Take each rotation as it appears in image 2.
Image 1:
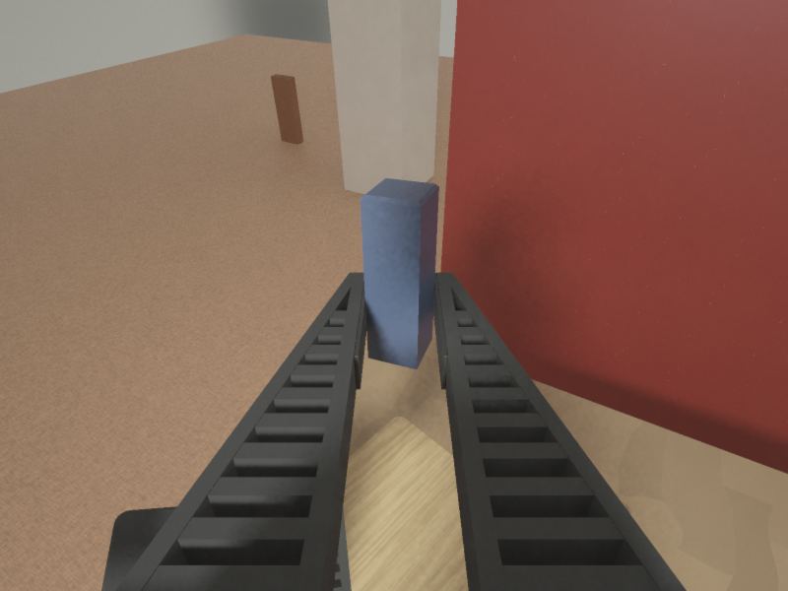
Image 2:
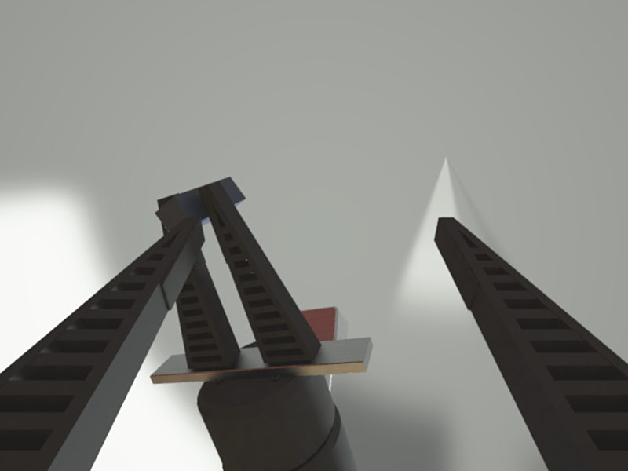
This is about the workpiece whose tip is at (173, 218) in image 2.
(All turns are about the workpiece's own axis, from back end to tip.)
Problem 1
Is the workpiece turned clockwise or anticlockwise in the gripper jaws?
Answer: Anticlockwise
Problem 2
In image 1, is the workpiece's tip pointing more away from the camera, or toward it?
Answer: Away
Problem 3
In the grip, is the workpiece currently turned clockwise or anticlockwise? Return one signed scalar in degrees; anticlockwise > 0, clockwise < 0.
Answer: 20
